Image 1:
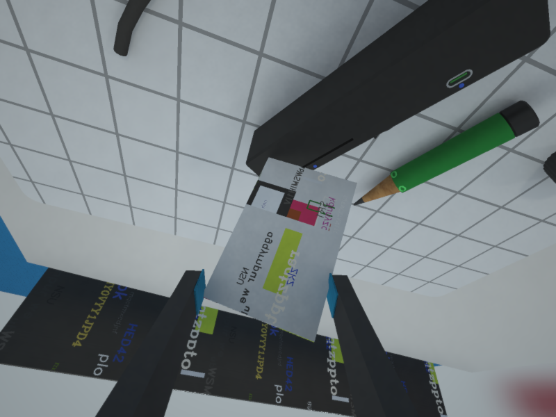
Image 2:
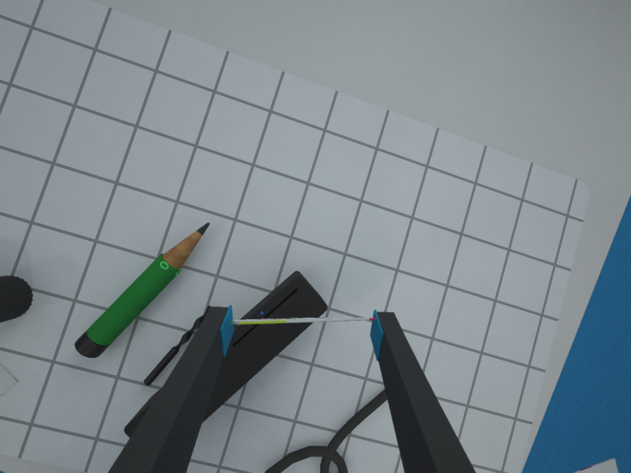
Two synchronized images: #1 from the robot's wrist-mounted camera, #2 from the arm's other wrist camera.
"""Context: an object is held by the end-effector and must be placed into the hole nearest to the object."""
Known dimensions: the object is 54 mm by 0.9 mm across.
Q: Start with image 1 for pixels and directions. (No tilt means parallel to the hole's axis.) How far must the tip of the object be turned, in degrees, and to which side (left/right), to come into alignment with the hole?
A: 17 degrees, left

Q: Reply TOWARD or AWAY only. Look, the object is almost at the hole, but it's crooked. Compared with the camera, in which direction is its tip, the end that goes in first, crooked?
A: TOWARD

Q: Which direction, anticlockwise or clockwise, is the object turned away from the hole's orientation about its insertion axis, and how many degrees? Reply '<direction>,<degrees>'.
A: clockwise,43
